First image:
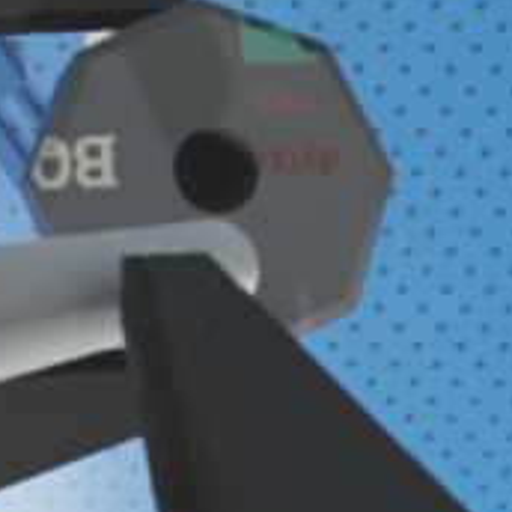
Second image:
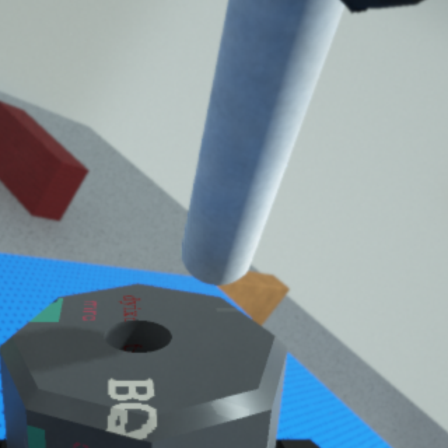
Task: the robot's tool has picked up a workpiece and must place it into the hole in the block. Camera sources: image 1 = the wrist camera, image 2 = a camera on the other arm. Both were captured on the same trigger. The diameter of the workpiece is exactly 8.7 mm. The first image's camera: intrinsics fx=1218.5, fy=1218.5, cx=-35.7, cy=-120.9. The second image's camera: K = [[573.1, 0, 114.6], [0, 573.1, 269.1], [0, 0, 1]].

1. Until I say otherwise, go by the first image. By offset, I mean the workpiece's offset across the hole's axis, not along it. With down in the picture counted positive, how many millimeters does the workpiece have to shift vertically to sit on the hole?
-9 mm
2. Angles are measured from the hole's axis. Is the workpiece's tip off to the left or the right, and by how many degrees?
The right, 33°
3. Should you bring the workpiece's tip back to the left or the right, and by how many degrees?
The left, 33°
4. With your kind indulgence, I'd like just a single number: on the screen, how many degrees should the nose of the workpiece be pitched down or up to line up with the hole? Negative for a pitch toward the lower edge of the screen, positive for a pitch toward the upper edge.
-2°
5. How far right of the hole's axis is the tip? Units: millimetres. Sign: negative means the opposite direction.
-3
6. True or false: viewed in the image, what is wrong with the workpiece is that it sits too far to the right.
False
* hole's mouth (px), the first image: (216, 169)
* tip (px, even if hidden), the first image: (218, 264)
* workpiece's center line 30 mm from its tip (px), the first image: (75, 293)
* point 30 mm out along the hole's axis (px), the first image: (286, 157)
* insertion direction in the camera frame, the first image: [0.00, 0.26, 0.96]
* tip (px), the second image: (214, 259)
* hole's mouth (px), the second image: (138, 335)
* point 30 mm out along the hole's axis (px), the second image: (141, 113)
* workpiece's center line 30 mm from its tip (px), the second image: (272, 46)
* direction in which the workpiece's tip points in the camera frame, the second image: [-0.02, 0.58, 0.82]
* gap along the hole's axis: 12 mm
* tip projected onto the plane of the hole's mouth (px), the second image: (208, 346)
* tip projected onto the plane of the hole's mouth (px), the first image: (195, 259)
